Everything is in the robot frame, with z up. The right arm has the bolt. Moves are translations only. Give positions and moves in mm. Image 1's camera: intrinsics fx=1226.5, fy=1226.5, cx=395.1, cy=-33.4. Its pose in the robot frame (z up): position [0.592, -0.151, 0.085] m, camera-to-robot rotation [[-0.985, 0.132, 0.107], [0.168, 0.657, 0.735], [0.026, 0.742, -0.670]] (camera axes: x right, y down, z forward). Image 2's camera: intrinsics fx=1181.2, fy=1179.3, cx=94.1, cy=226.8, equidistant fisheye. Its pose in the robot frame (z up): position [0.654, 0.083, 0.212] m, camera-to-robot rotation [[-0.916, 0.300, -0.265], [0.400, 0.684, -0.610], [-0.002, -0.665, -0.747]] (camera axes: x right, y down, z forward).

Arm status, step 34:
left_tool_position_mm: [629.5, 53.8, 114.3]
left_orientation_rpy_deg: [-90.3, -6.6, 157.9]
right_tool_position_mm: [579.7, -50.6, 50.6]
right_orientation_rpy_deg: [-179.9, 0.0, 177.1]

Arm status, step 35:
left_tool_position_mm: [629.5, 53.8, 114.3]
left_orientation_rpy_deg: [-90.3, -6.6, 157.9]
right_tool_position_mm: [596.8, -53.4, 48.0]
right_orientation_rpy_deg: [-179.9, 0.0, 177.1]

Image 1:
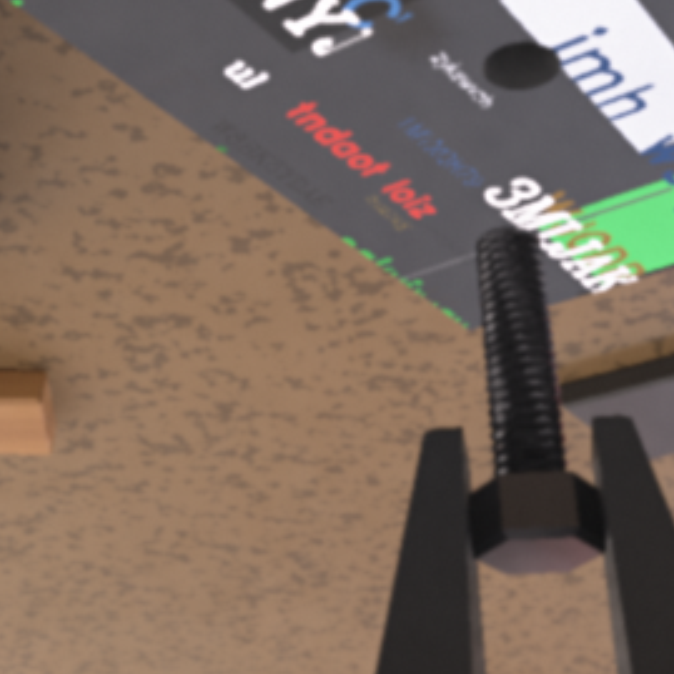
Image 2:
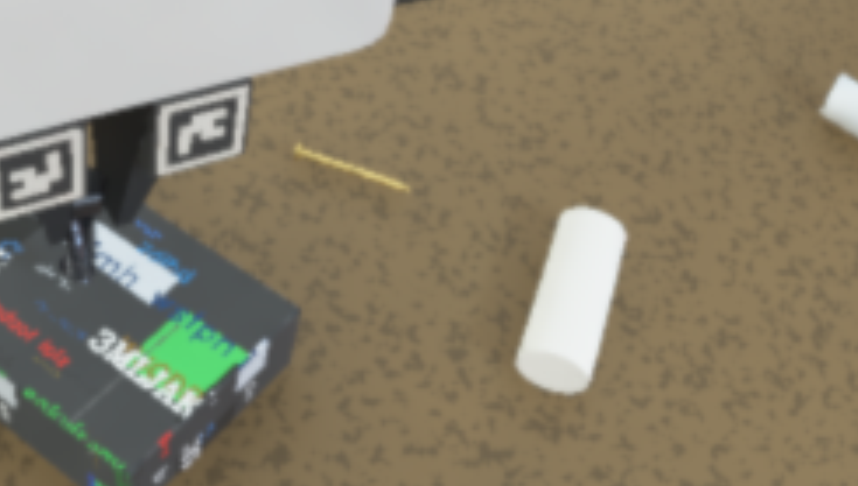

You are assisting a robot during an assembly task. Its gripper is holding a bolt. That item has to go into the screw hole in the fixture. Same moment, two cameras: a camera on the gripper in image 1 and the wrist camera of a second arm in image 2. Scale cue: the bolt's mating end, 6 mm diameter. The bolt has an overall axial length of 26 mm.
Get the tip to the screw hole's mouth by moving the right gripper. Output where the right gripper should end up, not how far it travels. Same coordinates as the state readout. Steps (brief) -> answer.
Now at [596.8, -53.4, 48.0]
Move by [-3.2, -10.8, -10.8]
x: 596.8 - 3.2 = 593.6
y: -53.4 - 10.8 = -64.2
z: 48.0 - 10.8 = 37.2
Answer: [593.6, -64.2, 37.2]
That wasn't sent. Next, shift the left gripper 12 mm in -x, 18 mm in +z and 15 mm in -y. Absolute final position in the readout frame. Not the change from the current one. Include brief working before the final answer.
Now at [629.5, 53.8, 114.3]
Move by [-12.0, -15.0, 18.0]
x: 629.5 - 12.0 = 617.5
y: 53.8 - 15.0 = 38.8
z: 114.3 + 18.0 = 132.3
Answer: [617.5, 38.8, 132.3]
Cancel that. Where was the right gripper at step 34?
[579.7, -50.6, 50.6]
